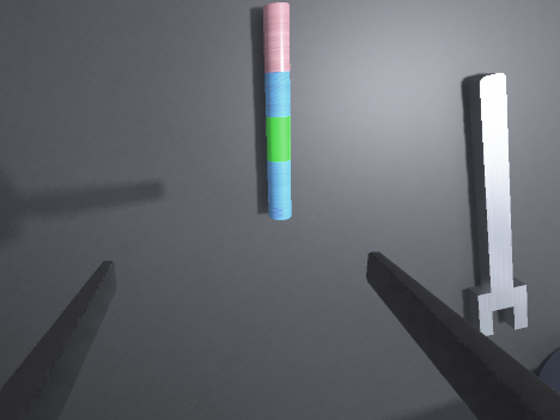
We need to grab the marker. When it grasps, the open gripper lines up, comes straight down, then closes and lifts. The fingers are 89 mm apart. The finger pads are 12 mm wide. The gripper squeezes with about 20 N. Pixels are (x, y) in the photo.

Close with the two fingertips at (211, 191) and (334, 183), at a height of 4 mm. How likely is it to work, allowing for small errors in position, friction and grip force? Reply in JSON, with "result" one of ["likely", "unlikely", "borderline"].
{"result": "likely"}
